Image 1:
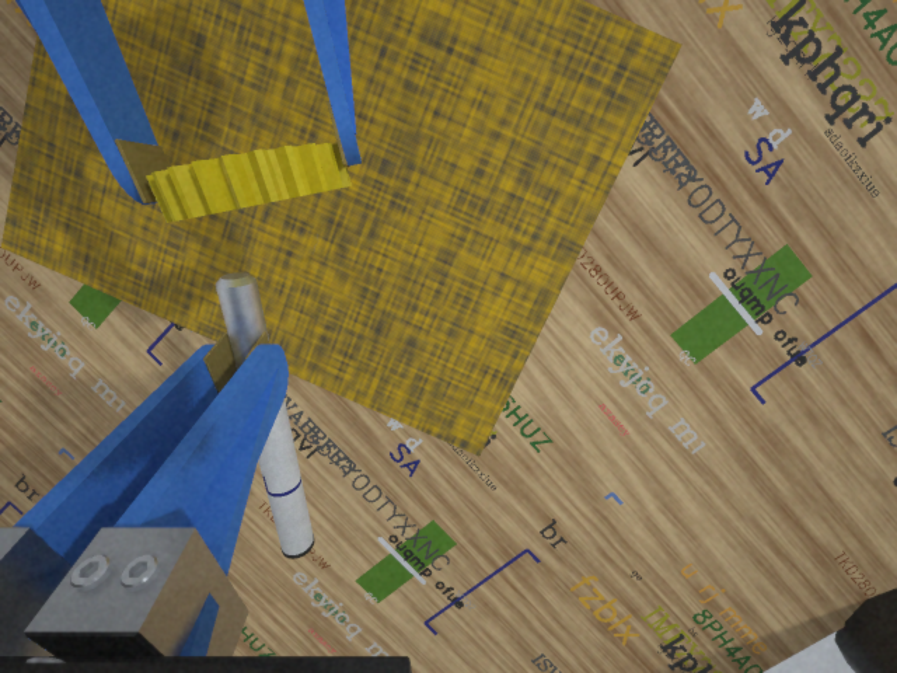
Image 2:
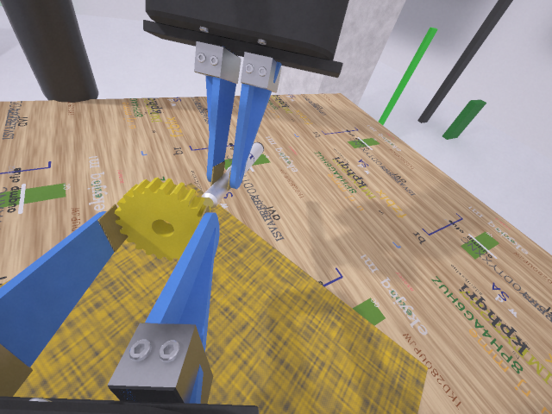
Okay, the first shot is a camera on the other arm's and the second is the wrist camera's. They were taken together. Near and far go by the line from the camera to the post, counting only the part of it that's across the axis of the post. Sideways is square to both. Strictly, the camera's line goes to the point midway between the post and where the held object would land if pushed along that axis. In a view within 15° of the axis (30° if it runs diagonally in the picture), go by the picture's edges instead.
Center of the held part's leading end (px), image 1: [265, 203]
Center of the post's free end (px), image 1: [234, 276]
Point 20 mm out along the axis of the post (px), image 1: [219, 212]
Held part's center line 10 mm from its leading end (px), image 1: [253, 168]
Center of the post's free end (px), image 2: [207, 202]
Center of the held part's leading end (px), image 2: [170, 216]
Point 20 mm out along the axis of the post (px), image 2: [193, 217]
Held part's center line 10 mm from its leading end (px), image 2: [164, 226]
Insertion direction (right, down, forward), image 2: [0.20, -0.49, 0.85]
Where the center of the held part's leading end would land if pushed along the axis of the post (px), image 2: [189, 199]
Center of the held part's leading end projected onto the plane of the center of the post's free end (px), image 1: [278, 274]

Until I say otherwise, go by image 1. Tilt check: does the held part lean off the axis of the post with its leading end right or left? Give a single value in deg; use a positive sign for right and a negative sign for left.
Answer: +8

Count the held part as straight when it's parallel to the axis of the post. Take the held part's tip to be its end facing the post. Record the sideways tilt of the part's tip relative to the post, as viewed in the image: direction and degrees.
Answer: Right, 8°

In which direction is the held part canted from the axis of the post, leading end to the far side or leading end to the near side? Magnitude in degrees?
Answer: Near side, 6°

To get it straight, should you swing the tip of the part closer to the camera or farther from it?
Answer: farther
